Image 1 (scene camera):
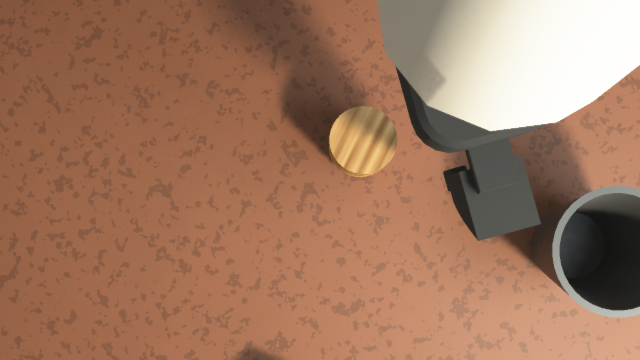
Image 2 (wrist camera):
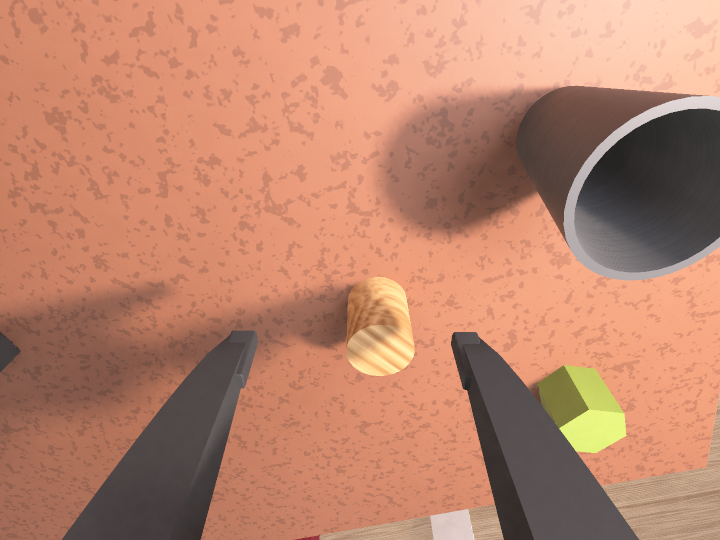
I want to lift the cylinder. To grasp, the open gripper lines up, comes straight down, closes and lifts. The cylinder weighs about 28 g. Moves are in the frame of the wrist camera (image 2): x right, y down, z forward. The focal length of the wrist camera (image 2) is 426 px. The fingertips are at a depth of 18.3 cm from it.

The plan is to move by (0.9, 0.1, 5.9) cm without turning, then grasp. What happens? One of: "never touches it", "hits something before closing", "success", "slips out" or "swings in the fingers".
success
